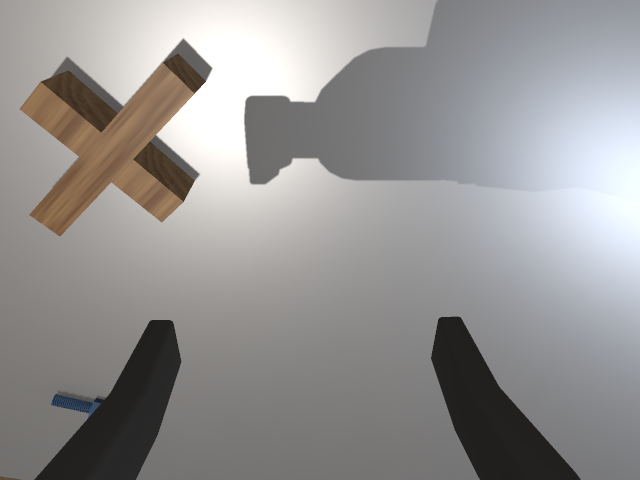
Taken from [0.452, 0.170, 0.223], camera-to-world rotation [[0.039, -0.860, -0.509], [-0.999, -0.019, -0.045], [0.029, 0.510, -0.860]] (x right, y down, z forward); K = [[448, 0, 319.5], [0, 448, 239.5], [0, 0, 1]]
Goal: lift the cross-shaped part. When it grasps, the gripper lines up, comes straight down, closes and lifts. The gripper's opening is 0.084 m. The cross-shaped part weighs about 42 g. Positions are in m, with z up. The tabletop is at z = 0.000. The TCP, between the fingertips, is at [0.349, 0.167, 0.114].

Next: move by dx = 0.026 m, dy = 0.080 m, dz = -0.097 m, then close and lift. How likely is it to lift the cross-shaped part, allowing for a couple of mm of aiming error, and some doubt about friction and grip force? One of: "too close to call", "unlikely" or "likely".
likely

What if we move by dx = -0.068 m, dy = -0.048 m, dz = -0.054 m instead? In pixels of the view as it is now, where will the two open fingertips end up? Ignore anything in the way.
[314, 367] and [477, 365]

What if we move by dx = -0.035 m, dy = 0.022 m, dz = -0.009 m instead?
[134, 394] and [355, 390]

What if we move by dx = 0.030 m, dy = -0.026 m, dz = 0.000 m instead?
[255, 267] and [538, 265]

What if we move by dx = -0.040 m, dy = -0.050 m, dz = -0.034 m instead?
[321, 356] and [510, 353]

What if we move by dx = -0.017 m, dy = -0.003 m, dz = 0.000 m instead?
[191, 379] and [433, 376]

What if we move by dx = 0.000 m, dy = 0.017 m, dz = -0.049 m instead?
[163, 259] and [364, 257]

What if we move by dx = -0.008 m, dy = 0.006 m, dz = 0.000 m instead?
[162, 359] and [413, 356]
